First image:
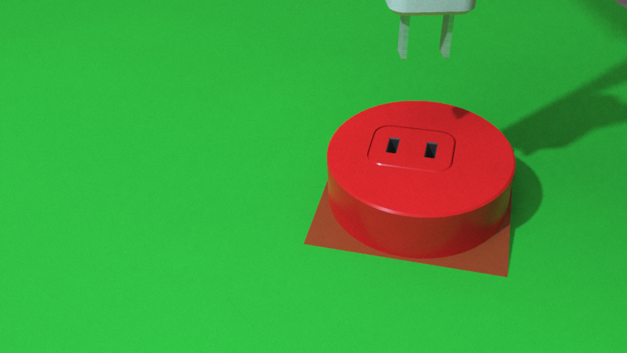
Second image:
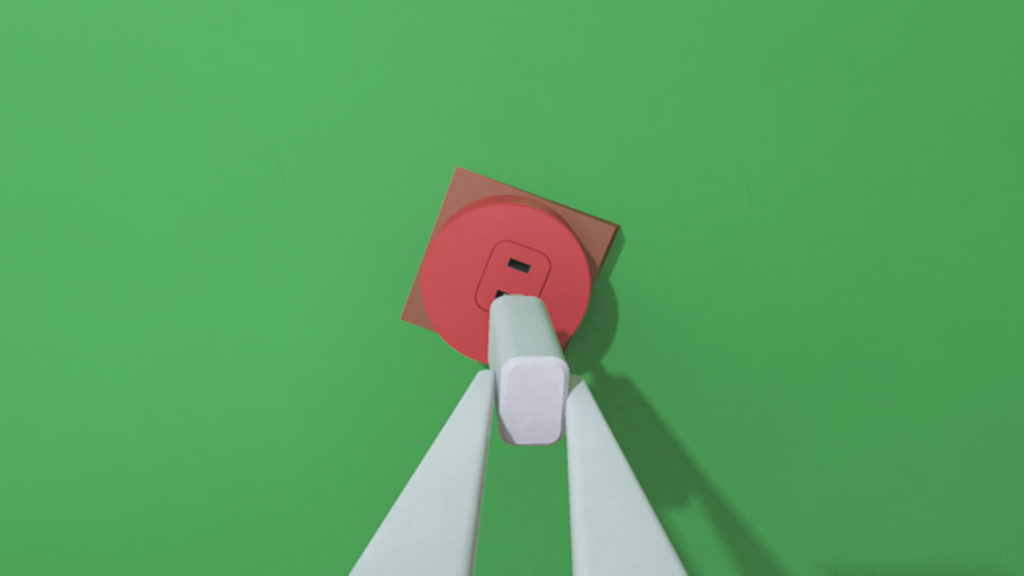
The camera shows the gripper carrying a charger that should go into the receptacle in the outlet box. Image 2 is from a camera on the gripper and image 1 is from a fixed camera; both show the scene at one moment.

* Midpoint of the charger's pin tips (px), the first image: [422, 54]
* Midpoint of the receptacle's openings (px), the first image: [411, 147]
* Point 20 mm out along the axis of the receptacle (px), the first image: [415, 97]
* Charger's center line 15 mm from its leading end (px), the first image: [428, 6]
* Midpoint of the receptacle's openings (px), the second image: [512, 281]
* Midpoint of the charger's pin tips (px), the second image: [512, 315]
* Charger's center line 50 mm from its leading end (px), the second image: [529, 384]
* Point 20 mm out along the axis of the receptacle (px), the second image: [513, 297]
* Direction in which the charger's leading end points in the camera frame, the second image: [-0.09, -0.32, 0.94]
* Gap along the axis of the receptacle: 3.52 cm
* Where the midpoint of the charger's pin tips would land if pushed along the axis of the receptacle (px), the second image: [511, 285]
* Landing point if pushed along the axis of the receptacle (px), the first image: [415, 148]
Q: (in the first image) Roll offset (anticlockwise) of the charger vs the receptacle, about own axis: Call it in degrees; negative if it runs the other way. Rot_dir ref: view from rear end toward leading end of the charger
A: 19
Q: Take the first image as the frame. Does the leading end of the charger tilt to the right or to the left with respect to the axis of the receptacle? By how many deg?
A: Left, 2°
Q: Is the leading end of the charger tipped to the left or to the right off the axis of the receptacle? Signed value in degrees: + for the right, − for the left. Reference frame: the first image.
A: -2
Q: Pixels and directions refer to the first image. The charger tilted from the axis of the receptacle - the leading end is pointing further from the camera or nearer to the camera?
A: Nearer
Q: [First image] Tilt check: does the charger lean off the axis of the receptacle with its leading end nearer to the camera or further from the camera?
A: Nearer
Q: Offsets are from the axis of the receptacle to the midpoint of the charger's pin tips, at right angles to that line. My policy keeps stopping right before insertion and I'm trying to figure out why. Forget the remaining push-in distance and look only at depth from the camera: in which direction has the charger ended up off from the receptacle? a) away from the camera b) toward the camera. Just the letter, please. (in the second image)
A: a
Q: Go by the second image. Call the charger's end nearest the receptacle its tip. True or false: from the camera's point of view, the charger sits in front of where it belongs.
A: False
